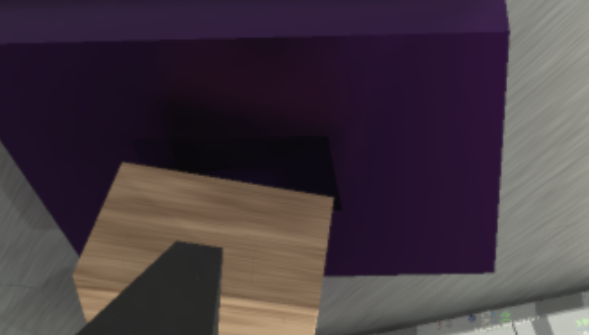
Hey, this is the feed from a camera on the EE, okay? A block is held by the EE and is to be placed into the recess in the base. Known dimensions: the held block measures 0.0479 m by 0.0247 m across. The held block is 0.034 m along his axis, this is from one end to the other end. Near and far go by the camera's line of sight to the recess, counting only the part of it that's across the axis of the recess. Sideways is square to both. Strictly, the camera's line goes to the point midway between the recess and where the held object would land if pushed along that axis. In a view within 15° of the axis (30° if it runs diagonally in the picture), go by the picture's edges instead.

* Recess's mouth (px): (241, 177)
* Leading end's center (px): (231, 215)
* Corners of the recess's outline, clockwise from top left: (129, 140), (327, 135), (342, 210), (165, 214)
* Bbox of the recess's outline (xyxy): [129, 135, 342, 214]
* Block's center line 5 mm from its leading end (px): (227, 230)
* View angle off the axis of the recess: 44°
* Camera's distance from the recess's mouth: 18.2 cm
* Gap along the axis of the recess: 13.1 mm
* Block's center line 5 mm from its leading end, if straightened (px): (227, 230)
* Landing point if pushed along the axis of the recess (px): (241, 180)
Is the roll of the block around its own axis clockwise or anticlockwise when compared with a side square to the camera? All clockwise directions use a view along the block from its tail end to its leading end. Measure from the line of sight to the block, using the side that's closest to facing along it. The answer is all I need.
Anticlockwise
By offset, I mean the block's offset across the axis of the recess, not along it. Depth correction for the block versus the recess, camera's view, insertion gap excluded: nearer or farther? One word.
nearer
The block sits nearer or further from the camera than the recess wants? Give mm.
Further, 1.1 mm.
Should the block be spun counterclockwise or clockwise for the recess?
Counterclockwise
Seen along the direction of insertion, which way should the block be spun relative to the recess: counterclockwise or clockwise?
It should be spun counterclockwise.
